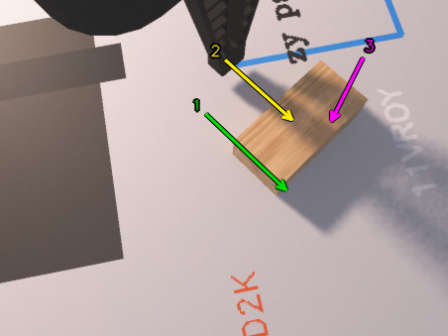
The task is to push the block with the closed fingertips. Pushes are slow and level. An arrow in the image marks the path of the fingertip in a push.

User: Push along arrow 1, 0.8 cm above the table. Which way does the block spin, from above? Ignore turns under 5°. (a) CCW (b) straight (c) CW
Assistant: a
